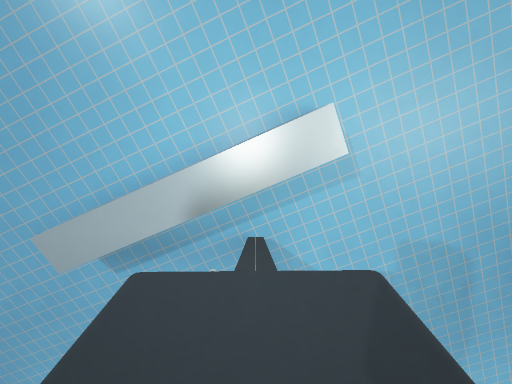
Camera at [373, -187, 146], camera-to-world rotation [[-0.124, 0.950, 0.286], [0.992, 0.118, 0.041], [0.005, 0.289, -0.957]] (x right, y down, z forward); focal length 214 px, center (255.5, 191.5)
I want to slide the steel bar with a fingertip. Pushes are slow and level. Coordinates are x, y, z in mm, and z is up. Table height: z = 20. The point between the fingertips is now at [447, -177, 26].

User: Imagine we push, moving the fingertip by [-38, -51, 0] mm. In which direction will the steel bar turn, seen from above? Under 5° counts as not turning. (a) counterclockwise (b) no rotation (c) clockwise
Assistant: b
